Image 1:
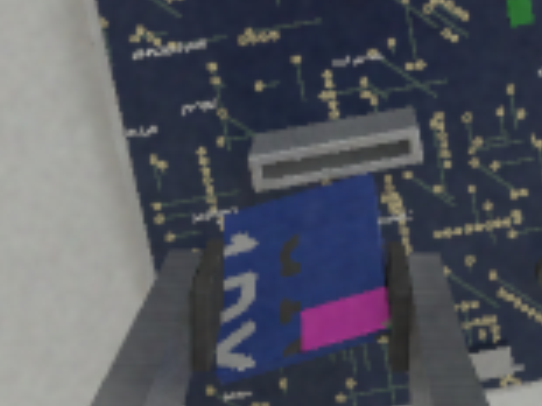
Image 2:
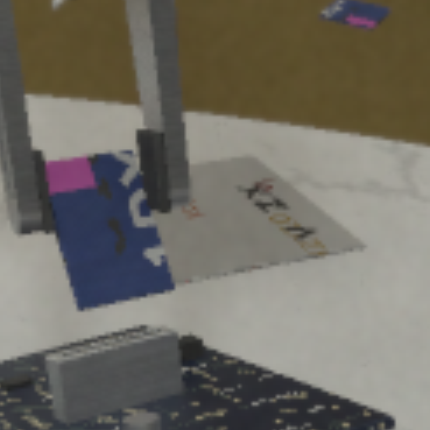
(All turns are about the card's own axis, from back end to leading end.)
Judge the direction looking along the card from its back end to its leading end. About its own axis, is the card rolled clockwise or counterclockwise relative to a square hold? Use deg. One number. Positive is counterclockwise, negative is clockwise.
19

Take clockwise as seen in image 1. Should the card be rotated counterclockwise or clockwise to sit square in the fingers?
Clockwise
